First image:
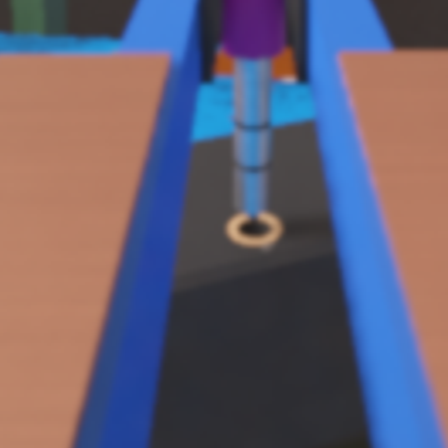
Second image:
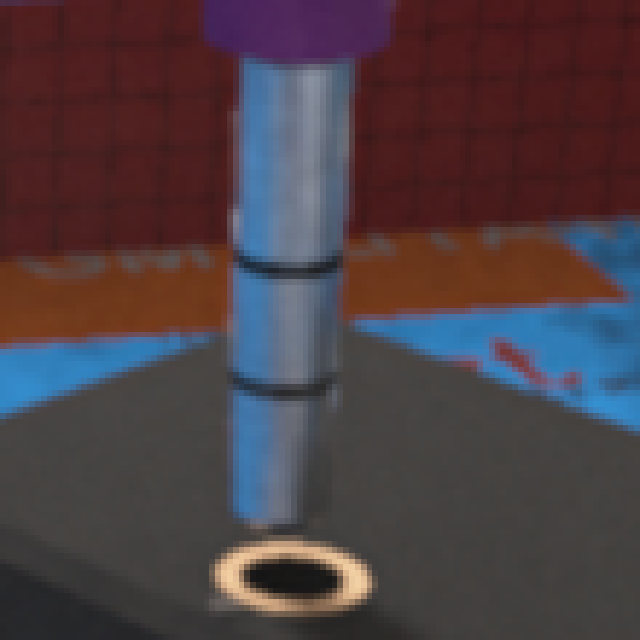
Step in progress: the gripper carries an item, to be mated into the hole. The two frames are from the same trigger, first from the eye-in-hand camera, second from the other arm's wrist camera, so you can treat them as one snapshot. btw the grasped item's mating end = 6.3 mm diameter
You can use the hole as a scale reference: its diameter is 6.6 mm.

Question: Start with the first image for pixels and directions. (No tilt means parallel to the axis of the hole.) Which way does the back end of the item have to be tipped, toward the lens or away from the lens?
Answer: Away from the lens
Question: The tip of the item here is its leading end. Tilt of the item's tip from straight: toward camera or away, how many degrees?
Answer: Away, 2°
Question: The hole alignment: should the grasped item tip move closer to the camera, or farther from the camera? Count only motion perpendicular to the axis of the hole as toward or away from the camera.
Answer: Farther
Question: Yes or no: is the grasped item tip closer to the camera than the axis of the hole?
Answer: Yes
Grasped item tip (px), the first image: (252, 209)
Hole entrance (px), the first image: (254, 228)
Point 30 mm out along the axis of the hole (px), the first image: (253, 66)
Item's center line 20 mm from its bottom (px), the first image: (252, 103)
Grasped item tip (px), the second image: (278, 514)
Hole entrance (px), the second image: (292, 578)
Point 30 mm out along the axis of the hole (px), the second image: (324, 103)
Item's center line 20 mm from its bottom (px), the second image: (290, 202)
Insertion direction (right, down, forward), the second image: [-0.05, 0.89, 0.44]
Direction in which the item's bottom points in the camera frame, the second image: [-0.03, 0.88, 0.47]
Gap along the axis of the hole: 4.3 mm
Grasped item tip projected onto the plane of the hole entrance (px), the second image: (274, 578)
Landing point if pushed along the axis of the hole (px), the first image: (252, 232)
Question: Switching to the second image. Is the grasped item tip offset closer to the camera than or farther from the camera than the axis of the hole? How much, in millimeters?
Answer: 0.2 mm closer
